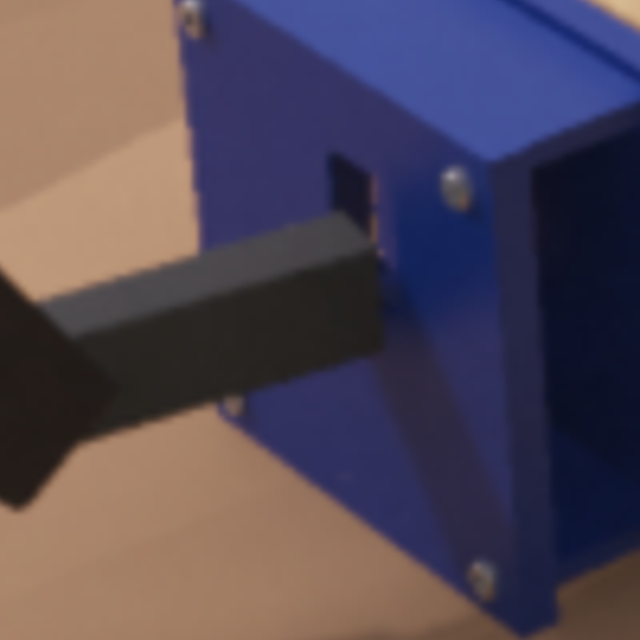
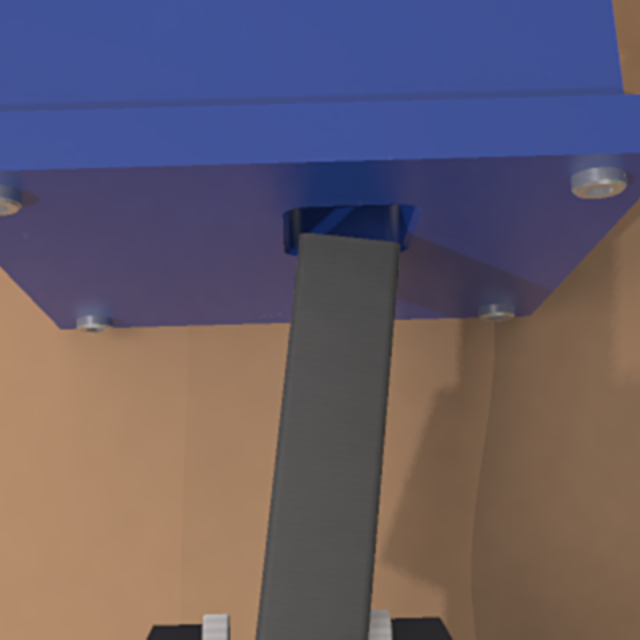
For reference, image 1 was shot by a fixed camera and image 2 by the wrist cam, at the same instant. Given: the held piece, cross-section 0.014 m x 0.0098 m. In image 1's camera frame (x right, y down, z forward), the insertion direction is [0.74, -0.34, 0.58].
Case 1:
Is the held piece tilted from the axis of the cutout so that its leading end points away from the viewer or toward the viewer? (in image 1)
Toward

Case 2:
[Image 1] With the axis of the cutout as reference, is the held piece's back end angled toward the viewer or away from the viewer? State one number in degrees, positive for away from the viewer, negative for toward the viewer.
6

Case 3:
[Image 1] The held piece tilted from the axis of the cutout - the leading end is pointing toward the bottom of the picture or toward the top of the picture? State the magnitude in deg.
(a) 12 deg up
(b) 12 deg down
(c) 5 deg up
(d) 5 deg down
d

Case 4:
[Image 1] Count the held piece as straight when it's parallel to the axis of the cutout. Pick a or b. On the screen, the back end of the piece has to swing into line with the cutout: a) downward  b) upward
a

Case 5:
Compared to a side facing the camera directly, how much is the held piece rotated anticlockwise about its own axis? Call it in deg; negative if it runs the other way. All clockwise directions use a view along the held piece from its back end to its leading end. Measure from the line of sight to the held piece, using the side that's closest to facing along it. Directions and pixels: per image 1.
-33

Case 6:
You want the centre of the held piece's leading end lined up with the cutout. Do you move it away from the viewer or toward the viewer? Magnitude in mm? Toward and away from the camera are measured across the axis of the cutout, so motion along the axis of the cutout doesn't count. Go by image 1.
Toward, 3 mm

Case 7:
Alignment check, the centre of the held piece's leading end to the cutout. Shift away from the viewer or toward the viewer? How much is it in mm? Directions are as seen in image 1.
Toward, 3 mm

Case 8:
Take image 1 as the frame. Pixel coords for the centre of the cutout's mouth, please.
[363, 232]

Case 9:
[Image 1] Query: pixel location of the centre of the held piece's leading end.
[361, 282]

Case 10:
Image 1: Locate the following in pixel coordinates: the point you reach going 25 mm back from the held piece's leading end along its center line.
[152, 344]

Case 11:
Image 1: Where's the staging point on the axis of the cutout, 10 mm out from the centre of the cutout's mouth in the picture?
[287, 262]

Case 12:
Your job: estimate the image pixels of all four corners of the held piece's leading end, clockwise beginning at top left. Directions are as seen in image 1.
[337, 209], [377, 247], [384, 355], [345, 316]

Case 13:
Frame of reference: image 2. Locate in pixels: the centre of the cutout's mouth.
[349, 232]

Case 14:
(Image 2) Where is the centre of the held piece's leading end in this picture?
[347, 257]

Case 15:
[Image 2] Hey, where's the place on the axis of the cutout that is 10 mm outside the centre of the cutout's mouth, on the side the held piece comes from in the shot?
[353, 333]

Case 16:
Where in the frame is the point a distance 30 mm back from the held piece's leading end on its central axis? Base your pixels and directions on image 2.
[317, 563]

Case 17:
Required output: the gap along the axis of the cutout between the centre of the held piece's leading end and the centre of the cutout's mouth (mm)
1 mm

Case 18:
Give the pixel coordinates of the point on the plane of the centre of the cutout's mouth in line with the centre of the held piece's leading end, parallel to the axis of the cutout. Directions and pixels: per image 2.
[347, 249]

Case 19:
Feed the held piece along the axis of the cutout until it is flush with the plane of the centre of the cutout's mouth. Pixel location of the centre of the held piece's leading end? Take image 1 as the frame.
[367, 279]
